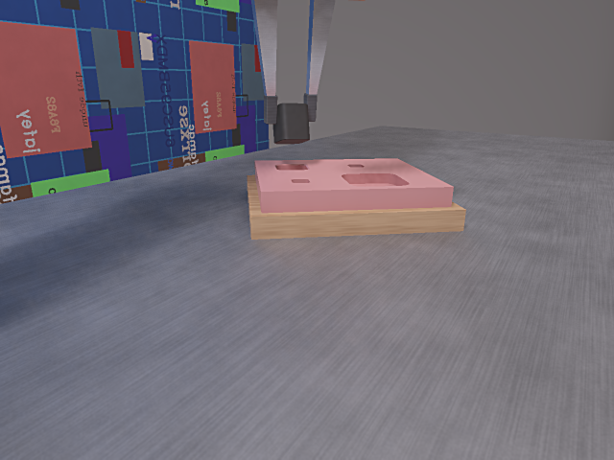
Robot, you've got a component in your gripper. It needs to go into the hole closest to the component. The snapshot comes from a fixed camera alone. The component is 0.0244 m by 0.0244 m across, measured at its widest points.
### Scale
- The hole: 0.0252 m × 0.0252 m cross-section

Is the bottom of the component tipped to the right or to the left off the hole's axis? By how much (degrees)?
right, 3.9°

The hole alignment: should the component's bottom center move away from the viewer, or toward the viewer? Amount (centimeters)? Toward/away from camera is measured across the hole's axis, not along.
Hard to tell from this view: somewhere between 1.50 cm toward and 0.30 cm away. I'd look again from closer, or from another side.

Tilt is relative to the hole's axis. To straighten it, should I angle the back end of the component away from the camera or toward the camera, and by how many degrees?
Toward the camera, 15.6 degrees

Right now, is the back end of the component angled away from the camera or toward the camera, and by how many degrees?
Away from the camera, 15.6 degrees

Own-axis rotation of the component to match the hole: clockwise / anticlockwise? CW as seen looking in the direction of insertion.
clockwise

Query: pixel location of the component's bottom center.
(291, 141)

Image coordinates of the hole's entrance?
(292, 166)

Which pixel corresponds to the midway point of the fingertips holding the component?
(290, 121)

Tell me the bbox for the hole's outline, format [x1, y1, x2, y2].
[275, 163, 309, 170]

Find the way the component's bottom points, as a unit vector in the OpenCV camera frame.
[0.07, 1.00, 0.06]

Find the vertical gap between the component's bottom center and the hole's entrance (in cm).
2.04 cm

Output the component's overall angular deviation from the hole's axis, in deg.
16.0°
